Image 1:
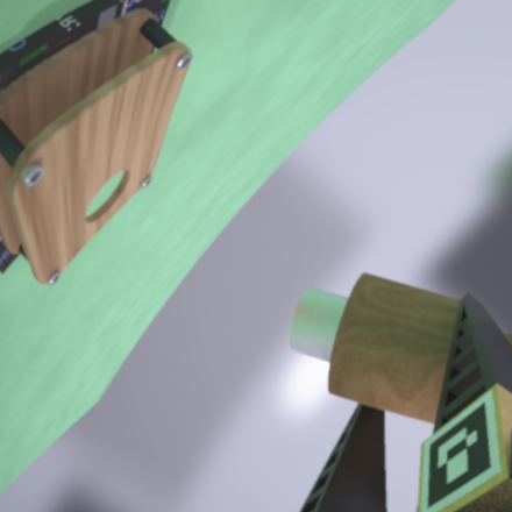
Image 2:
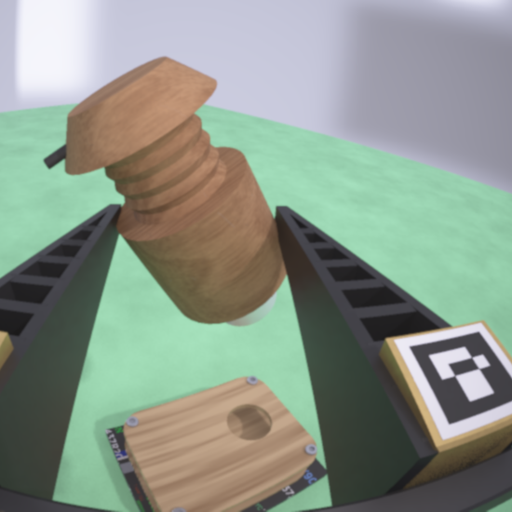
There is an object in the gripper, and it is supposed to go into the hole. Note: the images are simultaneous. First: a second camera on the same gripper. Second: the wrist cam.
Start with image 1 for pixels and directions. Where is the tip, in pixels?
(302, 318)
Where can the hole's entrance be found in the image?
(108, 196)
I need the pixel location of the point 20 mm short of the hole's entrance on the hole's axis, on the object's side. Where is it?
(151, 238)
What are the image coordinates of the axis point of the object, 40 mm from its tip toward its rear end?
(428, 356)
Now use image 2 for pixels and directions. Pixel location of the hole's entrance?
(249, 421)
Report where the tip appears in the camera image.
(247, 301)
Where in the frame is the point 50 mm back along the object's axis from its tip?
(174, 181)
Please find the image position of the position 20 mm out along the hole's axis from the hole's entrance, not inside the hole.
(258, 397)
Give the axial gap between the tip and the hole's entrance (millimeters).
72.4 mm
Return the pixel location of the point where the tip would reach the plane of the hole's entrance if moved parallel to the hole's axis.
(218, 421)
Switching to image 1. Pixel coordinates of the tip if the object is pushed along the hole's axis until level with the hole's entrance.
(125, 162)
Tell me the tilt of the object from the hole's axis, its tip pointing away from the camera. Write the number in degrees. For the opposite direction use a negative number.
27
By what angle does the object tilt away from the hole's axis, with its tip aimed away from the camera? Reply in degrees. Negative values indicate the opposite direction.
27
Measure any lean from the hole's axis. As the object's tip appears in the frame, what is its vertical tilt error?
Tip tilted down
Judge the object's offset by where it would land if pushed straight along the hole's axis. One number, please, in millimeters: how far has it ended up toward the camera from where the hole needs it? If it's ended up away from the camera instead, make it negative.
+8.5 mm
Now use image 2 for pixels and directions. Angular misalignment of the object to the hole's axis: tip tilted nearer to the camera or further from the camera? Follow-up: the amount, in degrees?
further, 18 degrees
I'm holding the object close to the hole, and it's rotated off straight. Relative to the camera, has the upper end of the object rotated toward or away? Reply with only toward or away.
toward
